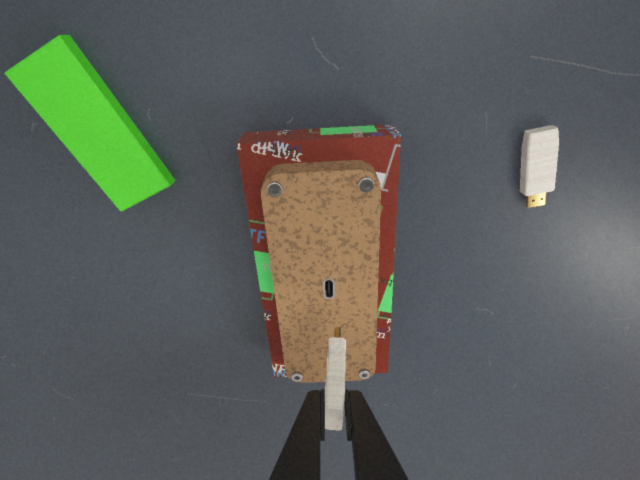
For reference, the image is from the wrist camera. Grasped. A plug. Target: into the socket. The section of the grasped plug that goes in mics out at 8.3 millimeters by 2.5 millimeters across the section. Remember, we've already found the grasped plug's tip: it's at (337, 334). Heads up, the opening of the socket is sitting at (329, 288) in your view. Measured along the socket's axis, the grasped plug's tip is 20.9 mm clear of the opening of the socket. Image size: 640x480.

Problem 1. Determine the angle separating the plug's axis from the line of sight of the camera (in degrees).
47.6
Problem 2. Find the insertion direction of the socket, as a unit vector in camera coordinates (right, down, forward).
[-0.01, -0.49, 0.87]
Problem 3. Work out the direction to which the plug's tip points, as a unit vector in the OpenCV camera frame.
[0.08, -0.55, 0.83]
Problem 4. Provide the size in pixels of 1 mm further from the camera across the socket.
1.9
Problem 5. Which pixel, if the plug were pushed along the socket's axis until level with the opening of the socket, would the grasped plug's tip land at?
(335, 299)
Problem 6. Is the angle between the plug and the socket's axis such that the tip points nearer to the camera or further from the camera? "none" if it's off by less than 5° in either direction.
none
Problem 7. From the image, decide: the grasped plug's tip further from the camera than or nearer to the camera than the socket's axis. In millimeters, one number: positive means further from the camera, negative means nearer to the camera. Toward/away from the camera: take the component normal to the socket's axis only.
6
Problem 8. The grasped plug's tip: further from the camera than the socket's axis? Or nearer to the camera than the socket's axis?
Further
